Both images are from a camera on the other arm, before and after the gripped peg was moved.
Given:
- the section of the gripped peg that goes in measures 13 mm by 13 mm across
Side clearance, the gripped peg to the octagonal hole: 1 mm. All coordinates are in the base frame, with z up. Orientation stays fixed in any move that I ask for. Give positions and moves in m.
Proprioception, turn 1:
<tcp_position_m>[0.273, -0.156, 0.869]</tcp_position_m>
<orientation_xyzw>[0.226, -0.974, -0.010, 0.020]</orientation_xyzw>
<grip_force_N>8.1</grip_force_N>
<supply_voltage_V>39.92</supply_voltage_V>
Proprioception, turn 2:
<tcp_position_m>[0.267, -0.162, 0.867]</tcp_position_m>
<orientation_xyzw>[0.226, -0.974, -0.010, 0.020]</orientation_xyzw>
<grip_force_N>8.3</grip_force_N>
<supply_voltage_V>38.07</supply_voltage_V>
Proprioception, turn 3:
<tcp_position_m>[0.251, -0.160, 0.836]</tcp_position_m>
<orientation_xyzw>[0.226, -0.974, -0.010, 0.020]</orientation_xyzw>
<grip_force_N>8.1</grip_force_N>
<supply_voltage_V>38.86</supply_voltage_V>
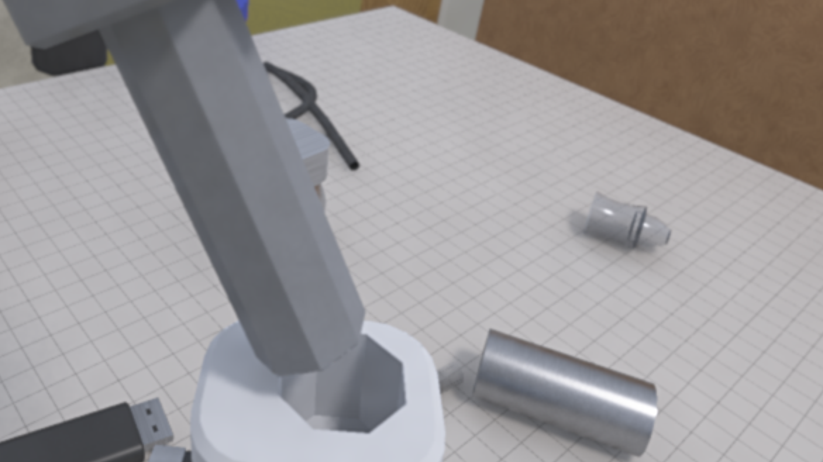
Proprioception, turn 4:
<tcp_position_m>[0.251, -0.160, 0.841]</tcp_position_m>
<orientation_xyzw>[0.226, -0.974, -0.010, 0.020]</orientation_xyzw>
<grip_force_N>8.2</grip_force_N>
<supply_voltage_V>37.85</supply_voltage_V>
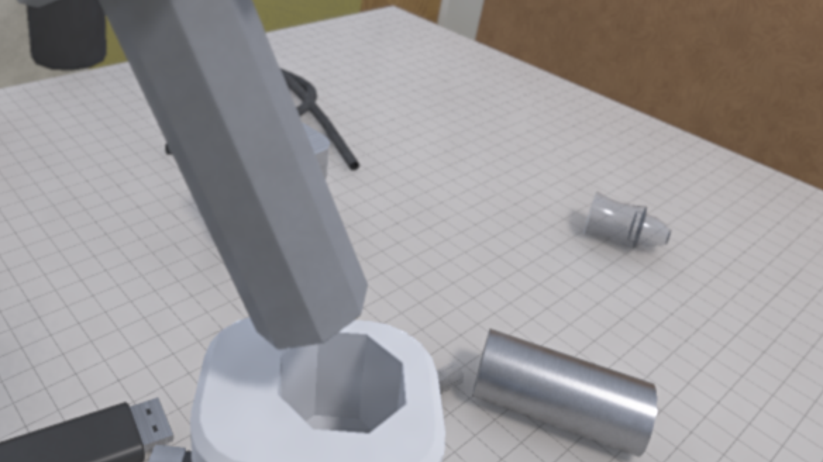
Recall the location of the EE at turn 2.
[0.267, -0.162, 0.867]
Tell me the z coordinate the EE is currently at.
0.841 m
